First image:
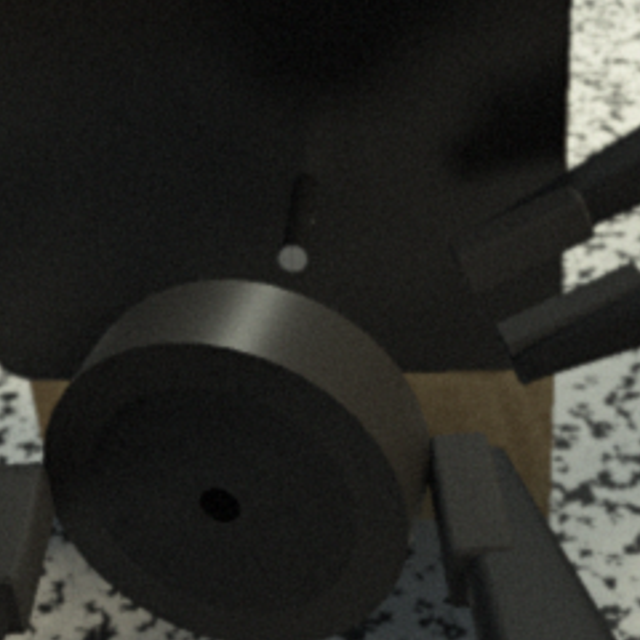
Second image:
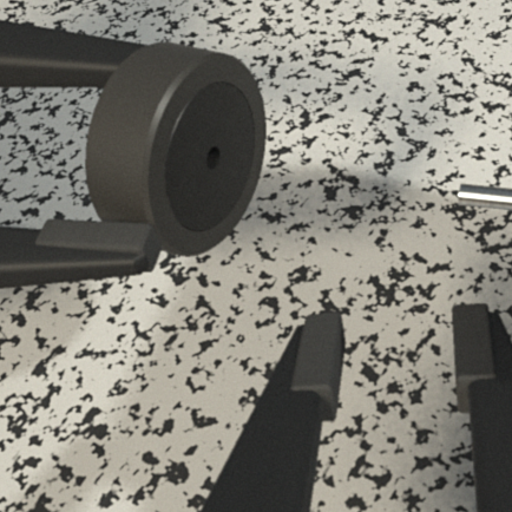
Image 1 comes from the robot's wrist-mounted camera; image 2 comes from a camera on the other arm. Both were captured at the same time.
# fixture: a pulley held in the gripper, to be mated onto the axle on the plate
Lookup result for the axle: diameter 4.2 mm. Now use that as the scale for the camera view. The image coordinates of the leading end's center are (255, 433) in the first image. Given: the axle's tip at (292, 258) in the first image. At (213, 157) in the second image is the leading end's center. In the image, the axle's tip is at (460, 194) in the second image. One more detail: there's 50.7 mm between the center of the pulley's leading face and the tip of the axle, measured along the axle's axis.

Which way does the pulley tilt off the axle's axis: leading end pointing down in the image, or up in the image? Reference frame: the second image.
Down

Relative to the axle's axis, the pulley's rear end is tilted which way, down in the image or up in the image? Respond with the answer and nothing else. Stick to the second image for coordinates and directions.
Up

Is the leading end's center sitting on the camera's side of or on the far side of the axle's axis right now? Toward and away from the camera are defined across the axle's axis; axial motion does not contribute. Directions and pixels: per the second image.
Camera's side

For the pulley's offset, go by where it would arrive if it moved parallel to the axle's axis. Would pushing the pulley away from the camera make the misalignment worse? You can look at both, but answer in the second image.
No

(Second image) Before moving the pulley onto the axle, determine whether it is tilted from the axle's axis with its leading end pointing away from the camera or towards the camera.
Towards

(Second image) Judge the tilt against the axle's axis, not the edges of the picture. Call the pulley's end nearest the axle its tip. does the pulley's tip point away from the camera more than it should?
no
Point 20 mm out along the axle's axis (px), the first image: (281, 324)
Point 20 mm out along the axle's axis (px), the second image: (360, 183)
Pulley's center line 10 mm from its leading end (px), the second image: (172, 147)
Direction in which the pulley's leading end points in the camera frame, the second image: [0.92, 0.24, -0.31]
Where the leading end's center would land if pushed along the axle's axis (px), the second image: (459, 183)
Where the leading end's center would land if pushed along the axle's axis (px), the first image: (290, 241)
